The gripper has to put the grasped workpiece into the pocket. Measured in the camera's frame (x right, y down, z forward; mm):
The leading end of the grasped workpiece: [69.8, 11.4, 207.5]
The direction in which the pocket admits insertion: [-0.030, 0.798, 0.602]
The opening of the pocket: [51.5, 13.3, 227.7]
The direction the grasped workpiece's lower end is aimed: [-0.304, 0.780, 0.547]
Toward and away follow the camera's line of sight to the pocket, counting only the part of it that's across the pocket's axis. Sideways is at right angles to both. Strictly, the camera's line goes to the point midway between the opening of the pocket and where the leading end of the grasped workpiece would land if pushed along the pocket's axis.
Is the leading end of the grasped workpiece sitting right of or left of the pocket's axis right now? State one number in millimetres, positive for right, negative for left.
22.1
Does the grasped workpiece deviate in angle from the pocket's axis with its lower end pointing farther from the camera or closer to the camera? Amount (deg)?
closer, 7.8°
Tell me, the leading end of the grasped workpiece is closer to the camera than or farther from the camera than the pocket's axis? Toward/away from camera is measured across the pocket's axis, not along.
closer
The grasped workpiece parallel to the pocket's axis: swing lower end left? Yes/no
no
